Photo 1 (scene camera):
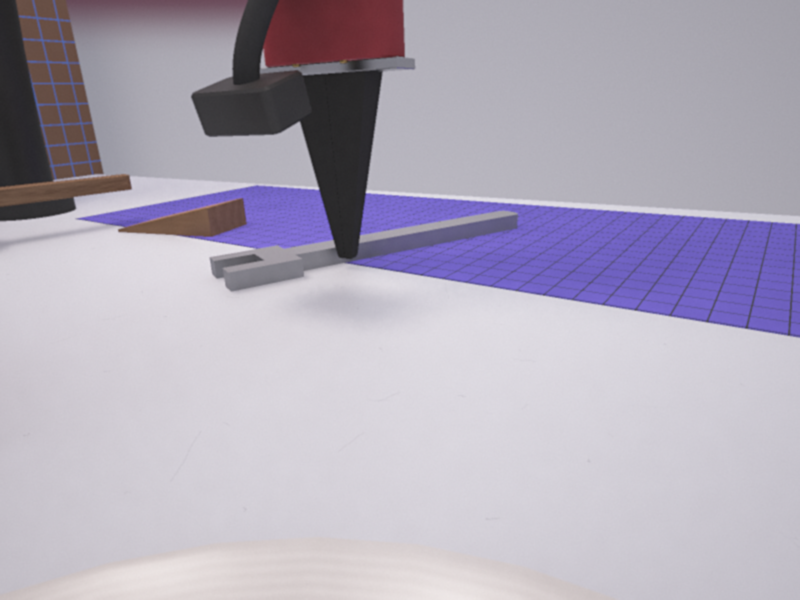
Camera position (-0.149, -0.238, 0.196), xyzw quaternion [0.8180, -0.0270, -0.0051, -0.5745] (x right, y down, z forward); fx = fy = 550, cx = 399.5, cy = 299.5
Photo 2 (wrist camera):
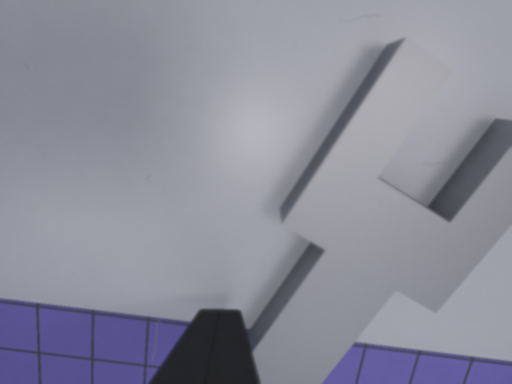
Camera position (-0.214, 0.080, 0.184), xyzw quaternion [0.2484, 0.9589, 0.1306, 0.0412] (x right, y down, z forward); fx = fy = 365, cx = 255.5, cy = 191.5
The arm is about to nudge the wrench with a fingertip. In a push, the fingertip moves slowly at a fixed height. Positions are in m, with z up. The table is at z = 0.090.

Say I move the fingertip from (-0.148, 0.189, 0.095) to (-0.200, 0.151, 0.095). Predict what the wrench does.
It slides along with almost no turn.
